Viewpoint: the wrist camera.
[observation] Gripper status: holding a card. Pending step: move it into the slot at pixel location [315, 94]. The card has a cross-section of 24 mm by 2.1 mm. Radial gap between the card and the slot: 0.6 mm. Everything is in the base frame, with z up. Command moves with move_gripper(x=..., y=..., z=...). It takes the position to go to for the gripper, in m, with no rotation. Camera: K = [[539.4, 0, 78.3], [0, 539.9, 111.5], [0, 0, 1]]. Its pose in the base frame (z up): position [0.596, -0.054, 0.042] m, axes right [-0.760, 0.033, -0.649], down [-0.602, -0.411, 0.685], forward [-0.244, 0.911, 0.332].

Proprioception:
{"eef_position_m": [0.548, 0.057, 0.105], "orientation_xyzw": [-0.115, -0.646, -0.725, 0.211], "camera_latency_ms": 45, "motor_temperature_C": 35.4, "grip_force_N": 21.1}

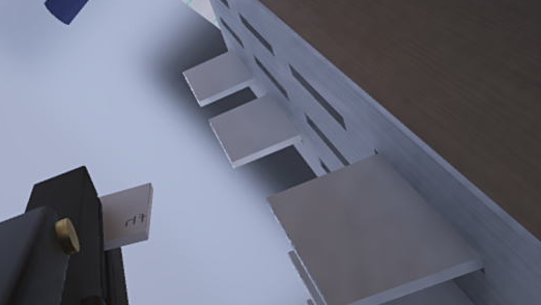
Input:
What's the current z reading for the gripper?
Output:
0.105 m
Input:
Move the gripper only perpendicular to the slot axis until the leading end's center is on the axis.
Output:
move_gripper(x=0.559, y=0.055, z=0.100)
